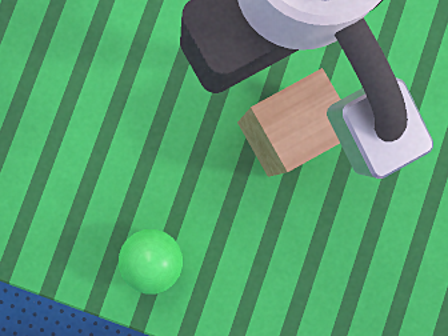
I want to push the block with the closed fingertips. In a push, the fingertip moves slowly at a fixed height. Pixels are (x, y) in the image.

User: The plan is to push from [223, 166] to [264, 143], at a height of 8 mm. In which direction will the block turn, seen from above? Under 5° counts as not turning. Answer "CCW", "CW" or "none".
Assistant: none
